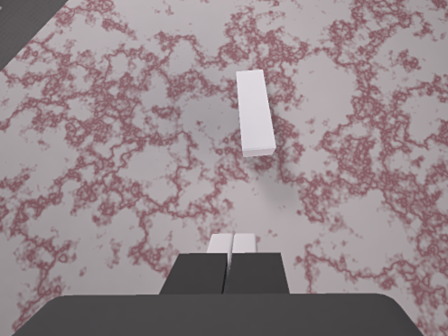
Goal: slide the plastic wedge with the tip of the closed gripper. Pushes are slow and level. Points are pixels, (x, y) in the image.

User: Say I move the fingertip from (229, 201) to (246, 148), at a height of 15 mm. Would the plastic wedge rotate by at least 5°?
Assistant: No
